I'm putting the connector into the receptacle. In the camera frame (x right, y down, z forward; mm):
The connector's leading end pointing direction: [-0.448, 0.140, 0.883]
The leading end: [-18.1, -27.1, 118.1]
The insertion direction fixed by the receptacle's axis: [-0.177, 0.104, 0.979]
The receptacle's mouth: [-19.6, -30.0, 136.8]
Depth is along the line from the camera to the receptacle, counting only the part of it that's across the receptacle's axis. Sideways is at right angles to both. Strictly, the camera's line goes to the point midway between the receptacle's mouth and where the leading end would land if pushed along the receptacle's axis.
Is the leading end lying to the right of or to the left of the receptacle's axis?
left

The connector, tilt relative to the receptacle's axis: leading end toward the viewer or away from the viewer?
toward

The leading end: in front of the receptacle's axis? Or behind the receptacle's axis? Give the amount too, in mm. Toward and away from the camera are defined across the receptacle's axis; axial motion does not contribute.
in front, 5 mm

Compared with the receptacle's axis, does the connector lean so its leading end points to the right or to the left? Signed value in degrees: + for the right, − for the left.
-16
